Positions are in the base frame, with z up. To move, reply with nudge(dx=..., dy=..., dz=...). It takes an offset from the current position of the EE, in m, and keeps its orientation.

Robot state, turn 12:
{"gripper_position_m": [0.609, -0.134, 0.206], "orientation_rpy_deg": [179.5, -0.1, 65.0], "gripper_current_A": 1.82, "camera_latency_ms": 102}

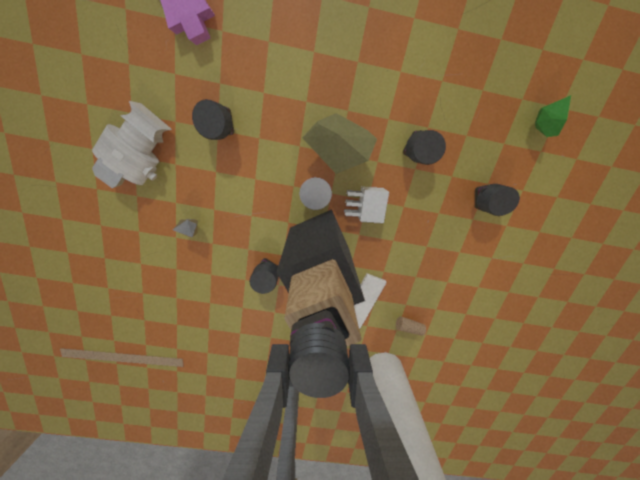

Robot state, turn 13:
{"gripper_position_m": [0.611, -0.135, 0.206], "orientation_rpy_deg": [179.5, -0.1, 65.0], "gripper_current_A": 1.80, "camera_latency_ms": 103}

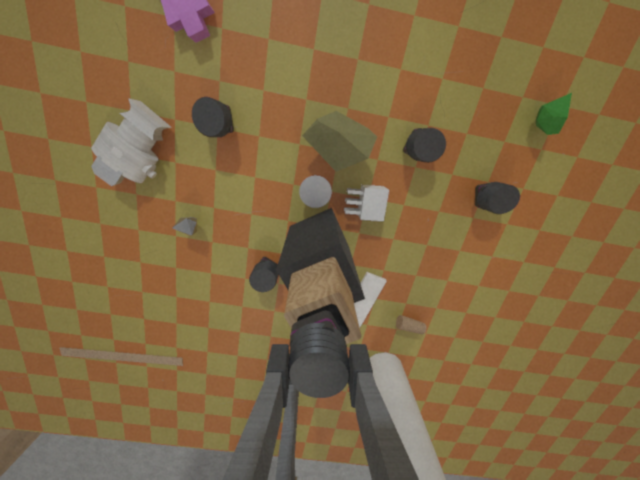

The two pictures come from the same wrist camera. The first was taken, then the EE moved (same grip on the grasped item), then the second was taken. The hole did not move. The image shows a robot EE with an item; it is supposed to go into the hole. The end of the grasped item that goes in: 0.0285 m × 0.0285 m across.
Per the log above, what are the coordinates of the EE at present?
[0.611, -0.135, 0.206]

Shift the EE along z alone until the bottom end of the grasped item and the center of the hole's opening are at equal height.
nudge(dx=0.000, dy=0.000, dz=-0.004)
